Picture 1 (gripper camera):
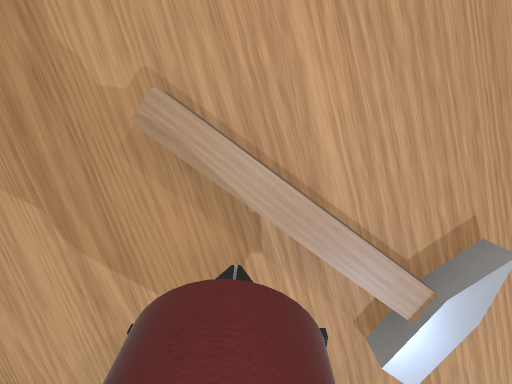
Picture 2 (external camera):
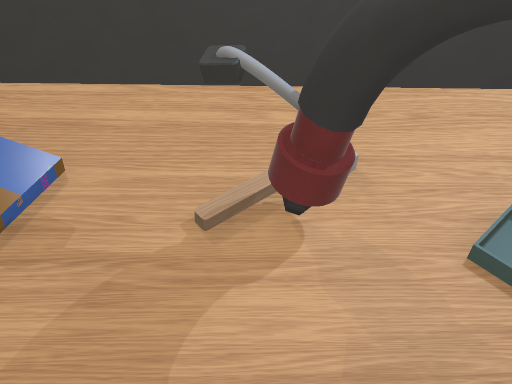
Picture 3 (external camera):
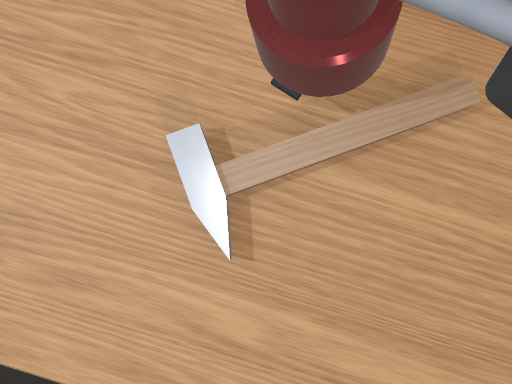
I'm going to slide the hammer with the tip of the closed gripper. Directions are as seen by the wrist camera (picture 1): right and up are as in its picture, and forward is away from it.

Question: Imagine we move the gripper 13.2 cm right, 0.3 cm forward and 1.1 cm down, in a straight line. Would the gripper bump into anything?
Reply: Yes.
